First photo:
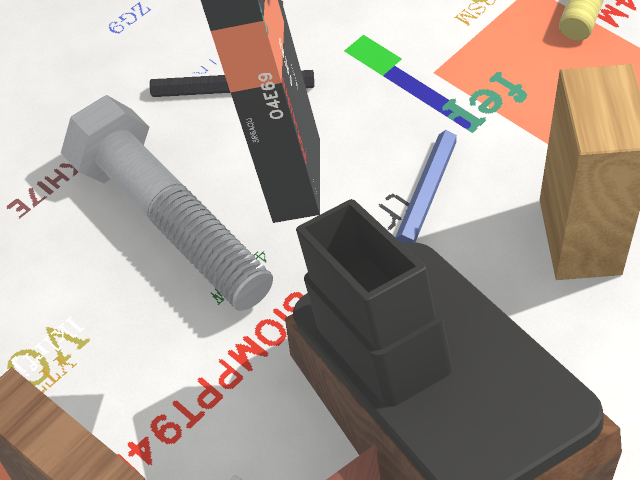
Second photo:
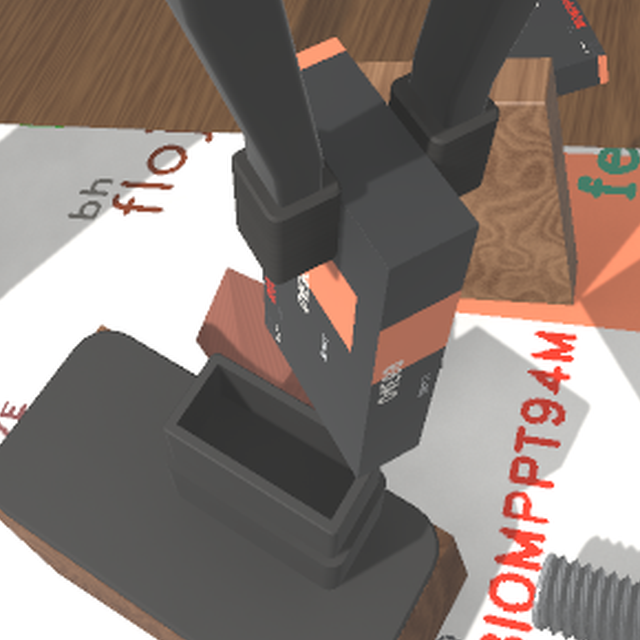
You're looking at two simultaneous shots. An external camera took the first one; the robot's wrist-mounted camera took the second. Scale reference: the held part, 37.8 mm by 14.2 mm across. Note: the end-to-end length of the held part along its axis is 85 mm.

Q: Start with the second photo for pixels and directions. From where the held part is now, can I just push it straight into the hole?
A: Not yet. Roll the held part 29 deg anticlockwise, as seen from its rear end. Move the held part 14 mm to the left and 3 mm nearer to the camera. Then guide it straight in.
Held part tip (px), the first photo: (297, 179)
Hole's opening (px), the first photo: (358, 246)
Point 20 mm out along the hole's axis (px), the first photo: (346, 197)
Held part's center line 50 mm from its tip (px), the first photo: (255, 41)
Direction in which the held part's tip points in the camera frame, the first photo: [0.21, 0.74, 0.64]
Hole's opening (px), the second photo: (272, 438)
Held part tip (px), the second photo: (339, 383)
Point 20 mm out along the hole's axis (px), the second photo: (269, 407)
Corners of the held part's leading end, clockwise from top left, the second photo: (265, 325), (323, 296), (418, 445), (357, 479)
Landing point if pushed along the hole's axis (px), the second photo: (336, 426)
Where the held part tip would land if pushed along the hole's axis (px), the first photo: (314, 243)
